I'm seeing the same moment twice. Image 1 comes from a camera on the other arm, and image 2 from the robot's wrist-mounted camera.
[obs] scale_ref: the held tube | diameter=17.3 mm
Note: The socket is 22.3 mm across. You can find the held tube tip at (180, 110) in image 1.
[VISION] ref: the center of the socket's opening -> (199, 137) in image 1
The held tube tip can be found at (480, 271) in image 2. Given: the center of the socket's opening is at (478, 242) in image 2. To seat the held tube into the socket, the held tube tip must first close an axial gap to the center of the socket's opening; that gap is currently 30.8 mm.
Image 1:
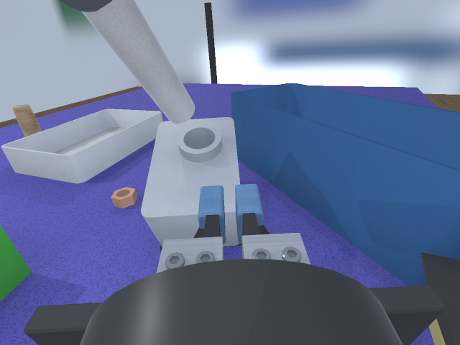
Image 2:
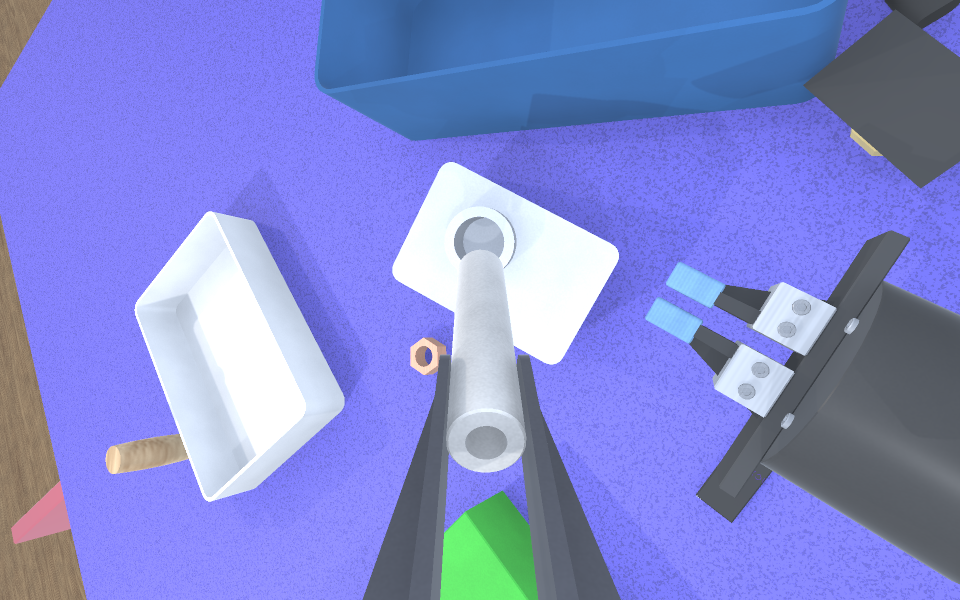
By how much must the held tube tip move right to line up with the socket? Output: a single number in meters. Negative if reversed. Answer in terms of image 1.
0.0080

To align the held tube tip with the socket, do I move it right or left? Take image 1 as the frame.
right

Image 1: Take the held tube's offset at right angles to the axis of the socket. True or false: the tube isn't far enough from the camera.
True

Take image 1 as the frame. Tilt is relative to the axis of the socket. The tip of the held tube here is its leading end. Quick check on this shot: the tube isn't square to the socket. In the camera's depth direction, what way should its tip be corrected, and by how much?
Toward the camera, 16°

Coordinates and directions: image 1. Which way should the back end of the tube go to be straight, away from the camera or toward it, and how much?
Away from the camera, 16 degrees.

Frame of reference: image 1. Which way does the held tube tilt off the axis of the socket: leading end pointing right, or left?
right

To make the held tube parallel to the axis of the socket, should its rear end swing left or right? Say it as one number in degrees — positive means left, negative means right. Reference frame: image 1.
-14
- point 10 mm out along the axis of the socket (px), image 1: (197, 126)
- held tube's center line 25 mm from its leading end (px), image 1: (160, 80)
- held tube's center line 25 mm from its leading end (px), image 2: (481, 299)
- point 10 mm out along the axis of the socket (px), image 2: (474, 242)
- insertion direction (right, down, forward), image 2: [0.19, -0.11, 0.98]
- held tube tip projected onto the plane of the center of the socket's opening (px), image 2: (492, 266)
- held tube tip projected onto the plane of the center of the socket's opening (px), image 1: (189, 148)
